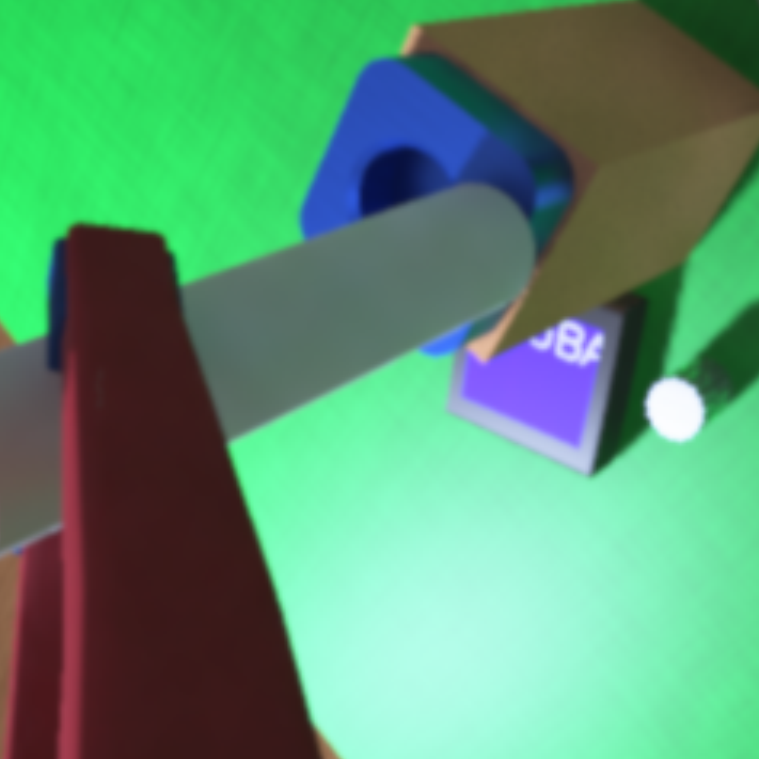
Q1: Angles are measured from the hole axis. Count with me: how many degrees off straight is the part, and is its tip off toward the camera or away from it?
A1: 2.0 degrees, away from the camera.
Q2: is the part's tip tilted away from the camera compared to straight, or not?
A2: yes
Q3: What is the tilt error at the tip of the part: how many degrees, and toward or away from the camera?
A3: 2.0° away from the camera
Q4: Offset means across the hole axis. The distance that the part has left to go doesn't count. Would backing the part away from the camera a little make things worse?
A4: No
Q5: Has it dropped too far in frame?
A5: Yes
